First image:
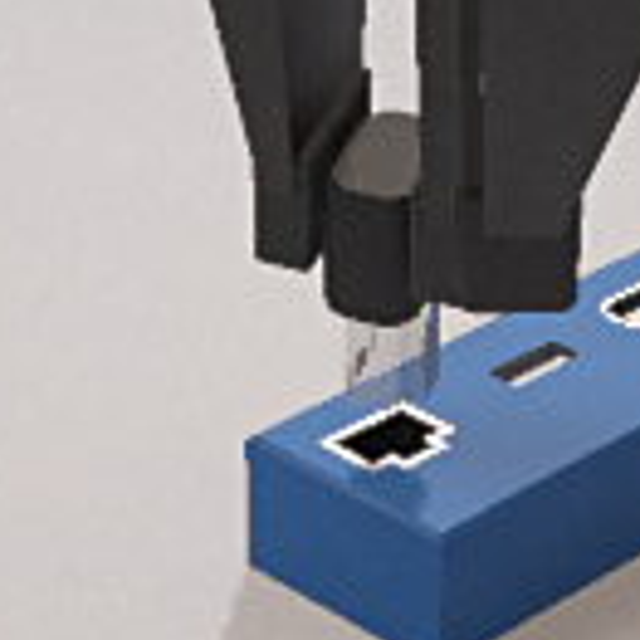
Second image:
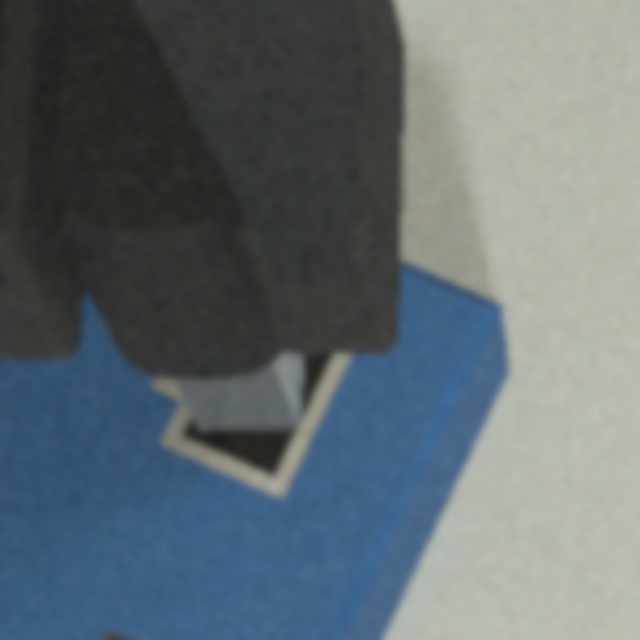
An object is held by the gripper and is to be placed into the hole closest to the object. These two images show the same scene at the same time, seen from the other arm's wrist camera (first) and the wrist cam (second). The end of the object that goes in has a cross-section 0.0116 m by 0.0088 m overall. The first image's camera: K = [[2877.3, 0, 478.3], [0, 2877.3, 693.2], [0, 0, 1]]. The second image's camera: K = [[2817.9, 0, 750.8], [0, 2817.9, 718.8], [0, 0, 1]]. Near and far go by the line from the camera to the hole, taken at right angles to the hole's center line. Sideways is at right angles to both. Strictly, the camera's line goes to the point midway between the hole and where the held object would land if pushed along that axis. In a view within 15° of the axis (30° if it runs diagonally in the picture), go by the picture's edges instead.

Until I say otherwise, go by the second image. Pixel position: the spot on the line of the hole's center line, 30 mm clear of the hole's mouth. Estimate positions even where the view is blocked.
[203, 245]
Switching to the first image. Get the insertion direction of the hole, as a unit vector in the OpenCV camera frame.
[-0.03, 0.82, 0.58]
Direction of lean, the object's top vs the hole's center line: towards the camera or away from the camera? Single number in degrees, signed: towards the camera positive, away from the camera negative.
10
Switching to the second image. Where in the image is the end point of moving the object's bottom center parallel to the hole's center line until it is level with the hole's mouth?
[267, 378]
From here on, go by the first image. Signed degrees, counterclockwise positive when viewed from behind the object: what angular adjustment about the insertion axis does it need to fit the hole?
-25
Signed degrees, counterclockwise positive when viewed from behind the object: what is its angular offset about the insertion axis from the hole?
+25
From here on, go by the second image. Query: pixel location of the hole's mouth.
[265, 379]
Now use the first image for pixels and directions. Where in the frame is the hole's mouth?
[387, 436]
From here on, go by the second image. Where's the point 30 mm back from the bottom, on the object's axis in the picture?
[157, 117]
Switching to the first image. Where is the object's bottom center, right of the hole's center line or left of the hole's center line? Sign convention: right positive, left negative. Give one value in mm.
0
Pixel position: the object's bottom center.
[387, 381]
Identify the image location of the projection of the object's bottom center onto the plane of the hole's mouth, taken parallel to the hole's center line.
[386, 436]
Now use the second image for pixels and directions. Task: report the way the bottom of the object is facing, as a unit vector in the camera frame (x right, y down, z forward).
[0.01, 0.30, 0.95]
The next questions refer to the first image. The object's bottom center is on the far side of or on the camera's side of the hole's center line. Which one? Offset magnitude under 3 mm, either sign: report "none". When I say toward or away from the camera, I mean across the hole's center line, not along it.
none
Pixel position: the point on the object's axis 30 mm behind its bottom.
[390, 169]
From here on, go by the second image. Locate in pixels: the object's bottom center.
[253, 349]
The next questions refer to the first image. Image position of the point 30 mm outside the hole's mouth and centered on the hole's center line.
[391, 206]
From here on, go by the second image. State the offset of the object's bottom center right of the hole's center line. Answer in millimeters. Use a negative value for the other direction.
0
